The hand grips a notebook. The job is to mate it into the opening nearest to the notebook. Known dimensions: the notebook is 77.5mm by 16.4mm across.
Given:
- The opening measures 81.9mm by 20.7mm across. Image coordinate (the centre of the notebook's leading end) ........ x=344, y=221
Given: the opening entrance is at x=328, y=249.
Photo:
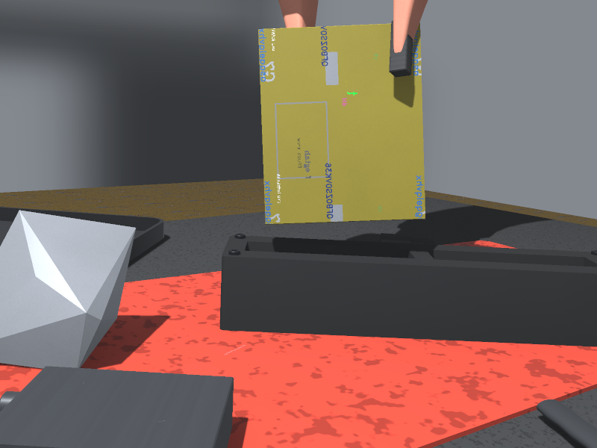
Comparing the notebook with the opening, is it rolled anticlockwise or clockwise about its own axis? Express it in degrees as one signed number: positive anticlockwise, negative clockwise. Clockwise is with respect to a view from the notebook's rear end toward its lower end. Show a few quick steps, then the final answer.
Across its lower end, its midline runs from x=266, y=223 to x=422, y=218
Matched to the opening, that would run from x=266, y=224 to x=422, y=218
So it's rolled about 2° clockwise
Answer: -2
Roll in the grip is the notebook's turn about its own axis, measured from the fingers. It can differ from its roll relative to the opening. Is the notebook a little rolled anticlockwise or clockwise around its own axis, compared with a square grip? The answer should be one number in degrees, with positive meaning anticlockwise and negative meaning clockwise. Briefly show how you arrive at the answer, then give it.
Across its lower end, its midline runs from x=266, y=223 to x=422, y=218
Square in the fingers, that would run from x=278, y=221 to x=418, y=220
So it's rolled about 29° anticlockwise
Answer: 29
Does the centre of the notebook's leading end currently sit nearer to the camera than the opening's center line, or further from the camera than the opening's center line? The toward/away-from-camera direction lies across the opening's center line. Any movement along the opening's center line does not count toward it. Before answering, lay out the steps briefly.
Lower end at x=344, y=221, opening at x=328, y=249
Gap along the axis ≈ 13.8 mm
Pushed straight in, it lands at x=342, y=248
Its miss has a component of 2.3 px further from the camera
Scale that way ≈ 0.45 px/mm
Offset = 2.3 / 0.45 = 5.1 mm
Answer: further
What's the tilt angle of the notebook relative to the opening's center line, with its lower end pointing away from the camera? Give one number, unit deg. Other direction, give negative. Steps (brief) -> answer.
If it were straight, the notebook would be seen about 80° from end-on
It's seen about 87° from end-on
Its rear end leans 87 - 80 = 7° further from the camera, so its lower end points nearer to the camera
Answer: -7
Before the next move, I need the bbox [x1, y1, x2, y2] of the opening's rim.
[244, 241, 415, 258]
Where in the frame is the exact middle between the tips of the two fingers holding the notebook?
x=348, y=80
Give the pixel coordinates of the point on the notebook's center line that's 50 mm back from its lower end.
x=341, y=120
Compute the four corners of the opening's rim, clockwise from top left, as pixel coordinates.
x=247, y=241, x=407, y=248, x=415, y=258, x=244, y=250
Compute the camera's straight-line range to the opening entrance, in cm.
32.4 cm
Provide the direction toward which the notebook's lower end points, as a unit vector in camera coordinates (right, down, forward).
[0.04, 1.00, 0.04]
